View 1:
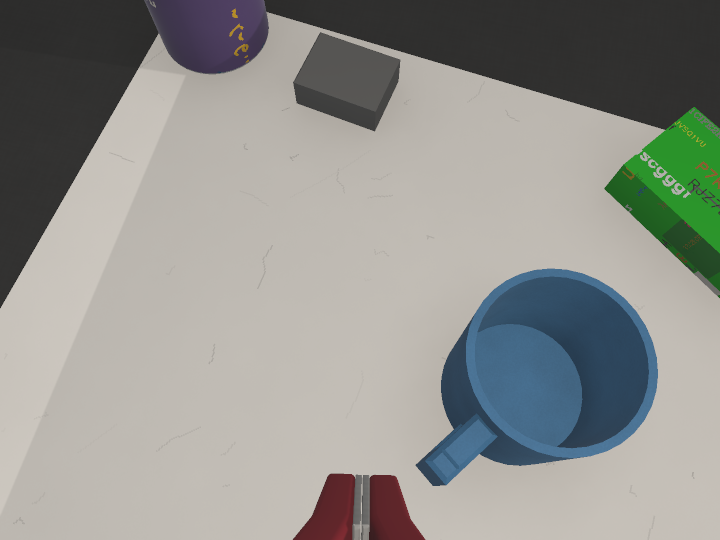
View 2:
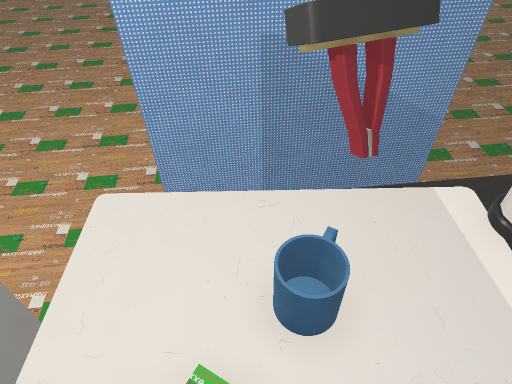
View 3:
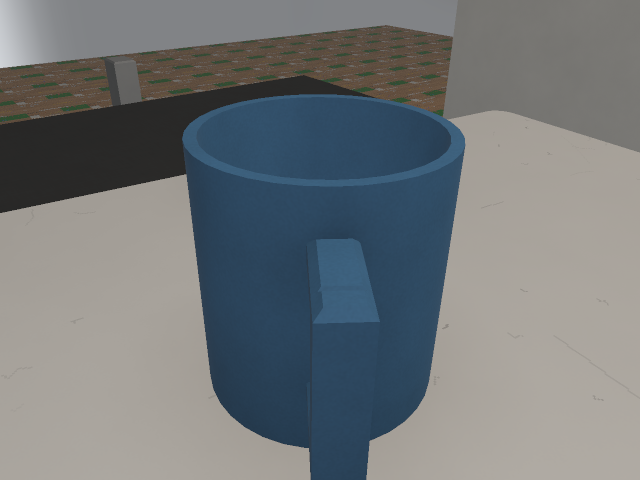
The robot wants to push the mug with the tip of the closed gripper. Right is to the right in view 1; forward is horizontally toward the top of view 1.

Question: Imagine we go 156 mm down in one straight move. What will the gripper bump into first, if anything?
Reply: The table
